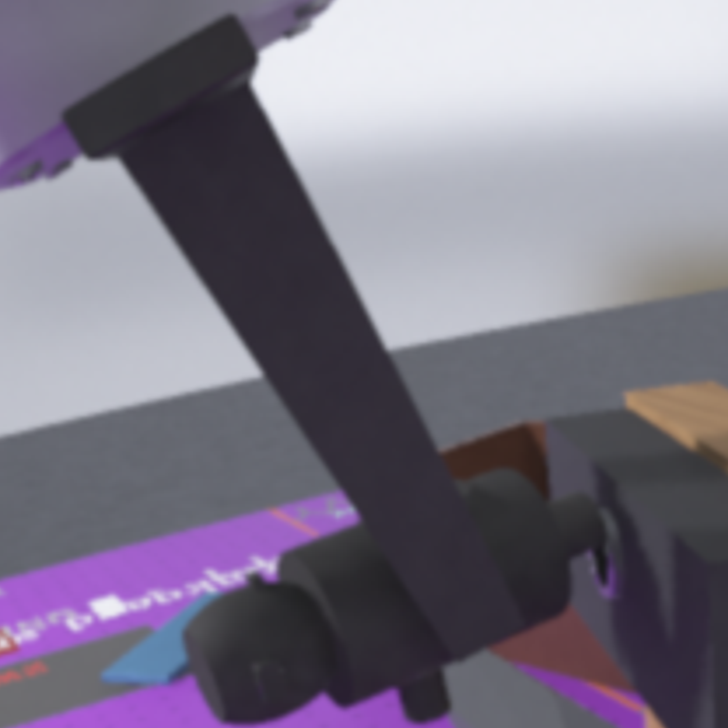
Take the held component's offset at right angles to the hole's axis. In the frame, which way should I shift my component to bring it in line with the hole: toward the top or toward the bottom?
bottom
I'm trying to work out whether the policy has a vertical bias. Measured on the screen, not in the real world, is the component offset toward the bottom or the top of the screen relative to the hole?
Top
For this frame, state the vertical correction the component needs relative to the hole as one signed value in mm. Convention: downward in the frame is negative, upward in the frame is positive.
-6 mm
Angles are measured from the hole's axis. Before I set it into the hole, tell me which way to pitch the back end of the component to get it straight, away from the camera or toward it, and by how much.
Away from the camera by 15°
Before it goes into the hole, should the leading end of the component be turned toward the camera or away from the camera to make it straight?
toward
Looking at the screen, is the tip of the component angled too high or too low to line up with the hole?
Too high
